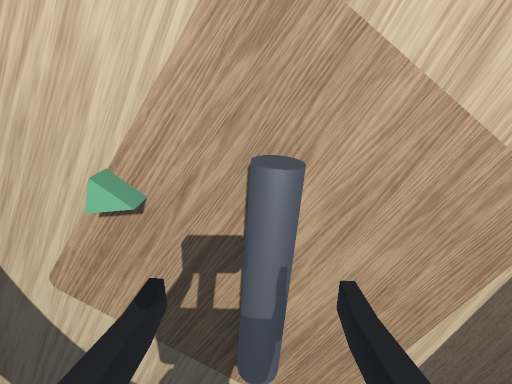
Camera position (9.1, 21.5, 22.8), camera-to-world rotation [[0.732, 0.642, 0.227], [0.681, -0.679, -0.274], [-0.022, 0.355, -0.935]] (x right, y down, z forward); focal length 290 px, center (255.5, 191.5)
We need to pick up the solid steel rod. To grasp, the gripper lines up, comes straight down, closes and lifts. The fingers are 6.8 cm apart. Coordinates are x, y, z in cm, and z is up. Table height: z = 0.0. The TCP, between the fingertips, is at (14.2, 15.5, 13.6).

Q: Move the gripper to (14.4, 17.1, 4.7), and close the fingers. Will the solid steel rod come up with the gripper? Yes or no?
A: No
